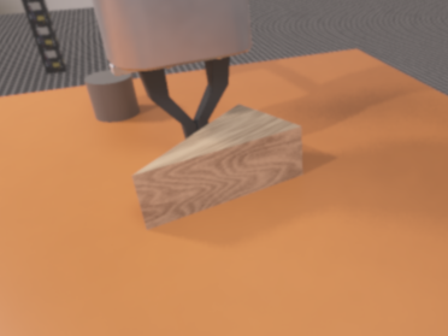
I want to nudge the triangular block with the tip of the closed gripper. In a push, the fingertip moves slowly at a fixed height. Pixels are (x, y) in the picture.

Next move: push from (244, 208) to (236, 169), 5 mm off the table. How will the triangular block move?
It slides along with almost no turn.
